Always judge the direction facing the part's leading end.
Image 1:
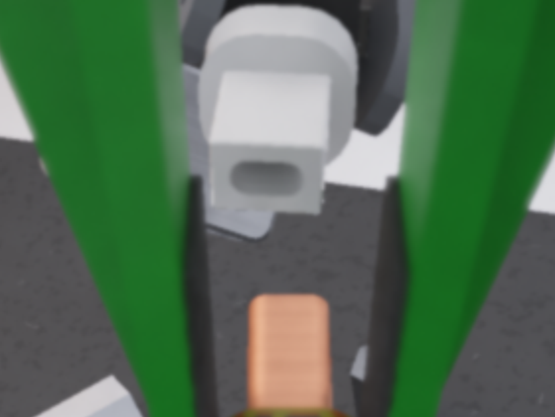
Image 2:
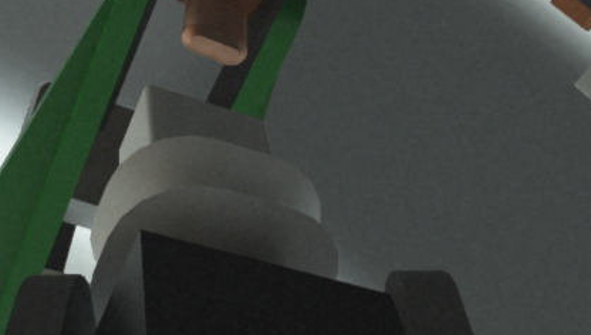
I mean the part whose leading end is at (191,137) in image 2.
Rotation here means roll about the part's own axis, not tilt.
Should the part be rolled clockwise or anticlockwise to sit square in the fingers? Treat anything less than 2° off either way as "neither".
Clockwise
